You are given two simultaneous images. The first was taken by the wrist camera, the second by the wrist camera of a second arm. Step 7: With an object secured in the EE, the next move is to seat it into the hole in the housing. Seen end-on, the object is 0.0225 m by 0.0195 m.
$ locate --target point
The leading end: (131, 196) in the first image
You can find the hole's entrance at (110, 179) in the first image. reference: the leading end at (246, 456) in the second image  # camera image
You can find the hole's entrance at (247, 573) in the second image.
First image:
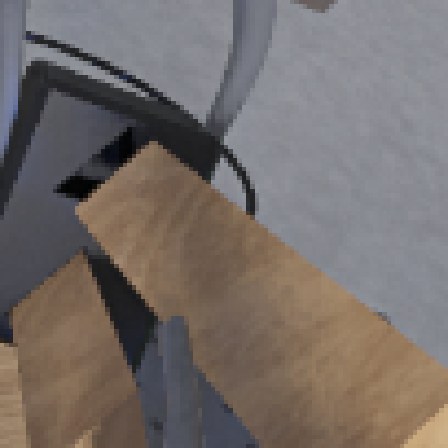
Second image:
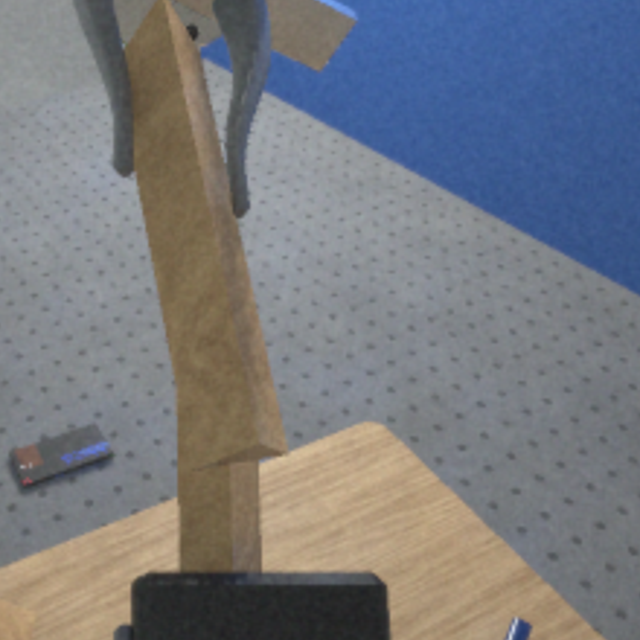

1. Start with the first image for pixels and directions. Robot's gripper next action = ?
Swing the object's back end 9° to the left and 4° toward the top of the picture, pivoting on its leading end. Move the object 0.7 mm to the left and 2.3 mm toward the bottom of the picture. Then guide it straight in.
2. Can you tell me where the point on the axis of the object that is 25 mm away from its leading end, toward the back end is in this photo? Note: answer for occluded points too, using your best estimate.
(172, 236)
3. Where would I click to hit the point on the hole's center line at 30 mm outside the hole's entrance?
(131, 213)
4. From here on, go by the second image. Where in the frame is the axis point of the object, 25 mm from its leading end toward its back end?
(224, 349)
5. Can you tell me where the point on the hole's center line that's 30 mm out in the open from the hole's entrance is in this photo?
(243, 436)
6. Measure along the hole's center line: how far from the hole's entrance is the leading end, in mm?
25.0 mm
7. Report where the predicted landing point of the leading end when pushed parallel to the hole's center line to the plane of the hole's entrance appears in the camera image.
(250, 573)
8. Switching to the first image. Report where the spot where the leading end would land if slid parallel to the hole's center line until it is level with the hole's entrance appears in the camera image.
(113, 170)
